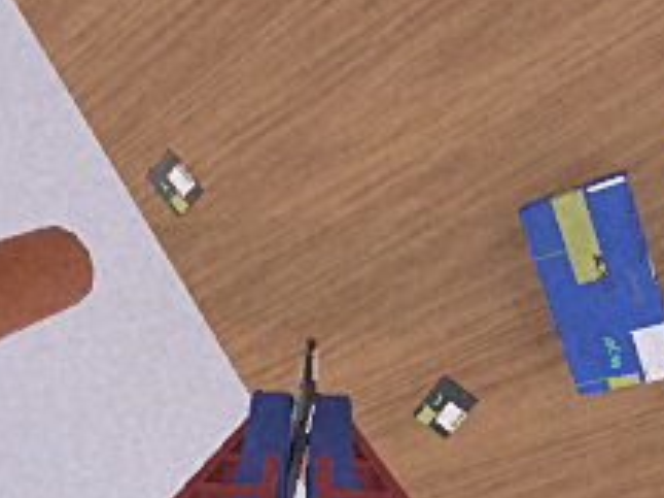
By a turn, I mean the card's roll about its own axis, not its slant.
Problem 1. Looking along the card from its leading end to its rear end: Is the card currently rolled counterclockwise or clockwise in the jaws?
Counterclockwise

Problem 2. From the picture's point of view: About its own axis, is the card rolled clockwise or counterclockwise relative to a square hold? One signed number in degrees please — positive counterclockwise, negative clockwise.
-8

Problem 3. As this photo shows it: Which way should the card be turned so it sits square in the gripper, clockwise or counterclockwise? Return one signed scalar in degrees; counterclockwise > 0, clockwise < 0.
8
